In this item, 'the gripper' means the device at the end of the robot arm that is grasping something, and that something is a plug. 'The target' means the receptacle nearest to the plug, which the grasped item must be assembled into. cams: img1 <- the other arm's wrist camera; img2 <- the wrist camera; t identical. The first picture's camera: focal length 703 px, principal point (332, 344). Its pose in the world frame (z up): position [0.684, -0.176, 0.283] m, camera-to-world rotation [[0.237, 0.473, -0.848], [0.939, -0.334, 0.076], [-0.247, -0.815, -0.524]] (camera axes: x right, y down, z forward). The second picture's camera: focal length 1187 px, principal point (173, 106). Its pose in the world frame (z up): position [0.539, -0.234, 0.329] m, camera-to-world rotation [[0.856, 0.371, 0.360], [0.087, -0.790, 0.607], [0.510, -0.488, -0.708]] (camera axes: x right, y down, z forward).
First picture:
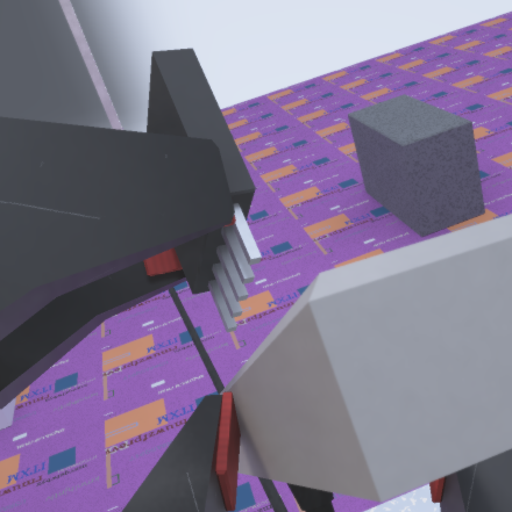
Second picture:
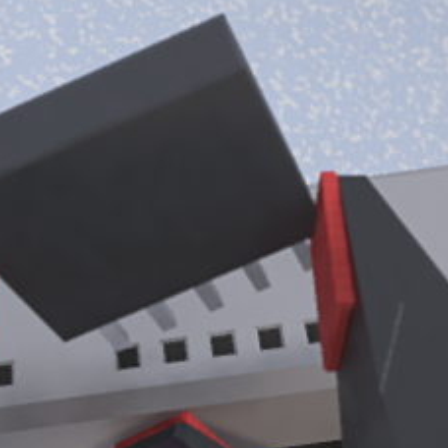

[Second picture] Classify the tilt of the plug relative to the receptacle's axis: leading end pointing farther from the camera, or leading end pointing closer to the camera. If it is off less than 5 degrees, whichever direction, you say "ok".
ok
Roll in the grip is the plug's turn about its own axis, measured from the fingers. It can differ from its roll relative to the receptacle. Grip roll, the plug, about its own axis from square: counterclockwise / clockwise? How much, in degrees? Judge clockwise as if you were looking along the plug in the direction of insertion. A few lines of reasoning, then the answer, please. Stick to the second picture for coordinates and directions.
Across its leading end, its midline runs from (115, 345) to (316, 260)
Square in the fingers, that would run from (112, 320) to (322, 284)
So it's rolled about 15° counterclockwise
Final answer: Counterclockwise, 15 degrees
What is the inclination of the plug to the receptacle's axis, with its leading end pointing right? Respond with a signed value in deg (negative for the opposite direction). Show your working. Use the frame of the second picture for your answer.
Leading end at (215, 303)
30 mm back along its center line: (101, 142)
If it were straight, that would be at (192, 120)
The difference has a component of 93.6 px left
At about 12.55 px/mm, that's 93.6 / 12.55 = 7.5 mm
Its rear end leans asin(7.5 / 30) = 14° that way, so its leading end points right
Final answer: +14
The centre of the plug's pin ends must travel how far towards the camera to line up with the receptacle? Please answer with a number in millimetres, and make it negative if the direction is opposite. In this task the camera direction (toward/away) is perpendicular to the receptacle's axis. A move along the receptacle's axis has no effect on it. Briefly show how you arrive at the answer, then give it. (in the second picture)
The second picture: leading end at (215, 303), receptacle at (222, 344)
The first picture: leading end at (242, 298), receptacle at (266, 358)
Let g be the gap along the axis, d the offset away from the second picture's camera, and s the offset to the right in the second picture
s ≈ -0.2 mm
In the second picture it looks 4.0 mm out along the axis: 0.45 g + 0.89 d = 4.0
In the first picture it looks 9.4 mm out along the axis: 1.0 g - 0.01 d + 0.08 s = 9.4
Solving: g = 9.4 mm, d = -0.3 mm
Final answer: -0.3
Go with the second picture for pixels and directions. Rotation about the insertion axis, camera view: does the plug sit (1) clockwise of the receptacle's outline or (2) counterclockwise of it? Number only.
2
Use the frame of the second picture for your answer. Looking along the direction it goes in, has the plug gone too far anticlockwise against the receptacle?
Yes
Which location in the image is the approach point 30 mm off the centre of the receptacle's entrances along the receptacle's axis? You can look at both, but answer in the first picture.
(198, 167)
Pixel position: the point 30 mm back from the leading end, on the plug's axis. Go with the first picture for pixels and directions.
(175, 137)
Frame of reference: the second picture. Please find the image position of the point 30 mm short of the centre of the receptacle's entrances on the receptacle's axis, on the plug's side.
(202, 184)
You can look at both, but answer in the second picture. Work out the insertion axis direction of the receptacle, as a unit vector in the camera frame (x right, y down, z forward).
[0.09, 0.61, 0.79]
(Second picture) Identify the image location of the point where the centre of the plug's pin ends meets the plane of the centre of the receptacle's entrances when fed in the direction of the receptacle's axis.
(220, 346)
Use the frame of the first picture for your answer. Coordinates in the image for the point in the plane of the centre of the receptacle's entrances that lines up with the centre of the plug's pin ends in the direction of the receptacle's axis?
(264, 359)
